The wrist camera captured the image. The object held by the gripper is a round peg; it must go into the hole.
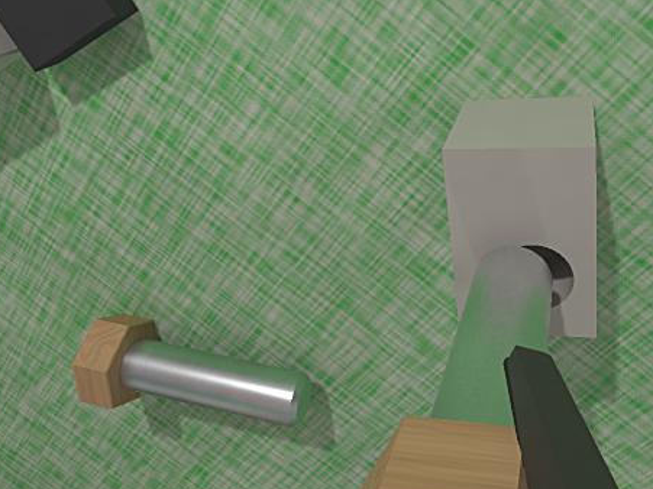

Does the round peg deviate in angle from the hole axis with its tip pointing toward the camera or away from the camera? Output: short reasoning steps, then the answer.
If it were straight, the round peg would be seen about 34° from end-on
It's seen about 30° from end-on
Its tail end leans 34 - 30 = 4° toward the camera, so its tip points away from the camera
=> Away
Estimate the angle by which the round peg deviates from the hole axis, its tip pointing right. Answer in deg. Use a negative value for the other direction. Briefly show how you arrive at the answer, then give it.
Tip at [513, 276]
50 mm back along its center line: [486, 417]
If it were straight, that would be at [490, 431]
The difference has a component of 5.2 px left
At about 5.75 px/mm, that's 5.2 / 5.75 = 0.9 mm
Its tail end leans asin(0.9 / 50) = 1° that way, so its tip points right
=> 1
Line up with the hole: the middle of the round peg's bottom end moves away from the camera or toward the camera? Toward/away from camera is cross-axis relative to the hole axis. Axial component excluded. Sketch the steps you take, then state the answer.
Tip at [513, 276], hole at [534, 278]
Gap along the axis ≈ 3.5 mm
Pushed straight in, it lands at [515, 268]
Its miss has a component of 6.3 px toward the camera
Scale that way ≈ 3.37 px/mm
Offset = 6.3 / 3.37 = 1.9 mm
=> Away
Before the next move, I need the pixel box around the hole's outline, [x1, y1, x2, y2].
[496, 245, 573, 309]
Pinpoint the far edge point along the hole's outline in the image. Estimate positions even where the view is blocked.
[530, 309]
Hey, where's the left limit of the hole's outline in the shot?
[496, 272]
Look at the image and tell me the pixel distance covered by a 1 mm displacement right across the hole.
4.1
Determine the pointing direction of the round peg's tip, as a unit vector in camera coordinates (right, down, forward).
[0.26, -0.34, 0.91]
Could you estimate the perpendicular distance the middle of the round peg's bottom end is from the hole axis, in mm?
5.4 mm
